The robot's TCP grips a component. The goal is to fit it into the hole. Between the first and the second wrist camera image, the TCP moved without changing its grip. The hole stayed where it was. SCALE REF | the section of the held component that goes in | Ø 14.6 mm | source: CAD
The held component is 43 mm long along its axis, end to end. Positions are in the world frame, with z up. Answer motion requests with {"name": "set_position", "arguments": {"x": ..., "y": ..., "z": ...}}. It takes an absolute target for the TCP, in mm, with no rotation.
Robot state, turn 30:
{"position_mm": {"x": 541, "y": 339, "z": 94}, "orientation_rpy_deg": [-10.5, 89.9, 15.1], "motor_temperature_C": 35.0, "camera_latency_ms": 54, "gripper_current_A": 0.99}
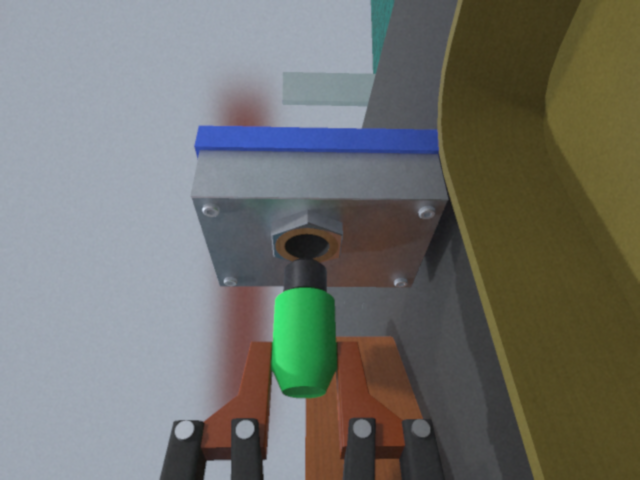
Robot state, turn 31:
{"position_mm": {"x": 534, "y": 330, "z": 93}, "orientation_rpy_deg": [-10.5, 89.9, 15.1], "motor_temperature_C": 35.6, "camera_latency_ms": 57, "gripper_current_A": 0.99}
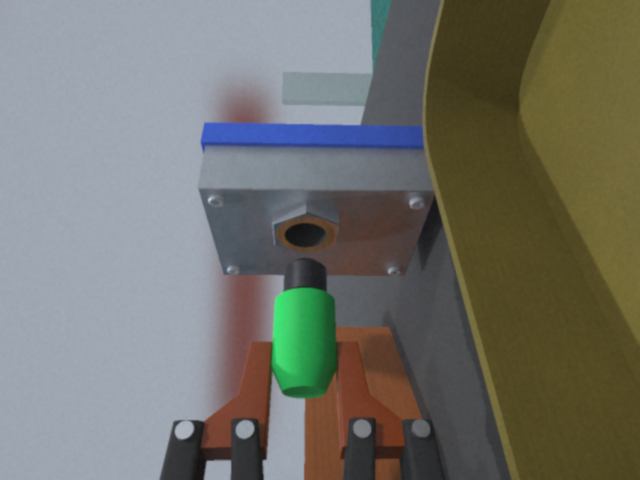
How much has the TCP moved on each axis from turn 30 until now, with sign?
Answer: {"x": -7, "y": -9, "z": -1}

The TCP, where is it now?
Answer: {"x": 534, "y": 330, "z": 93}

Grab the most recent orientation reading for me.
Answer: [-10.5, 89.9, 15.1]
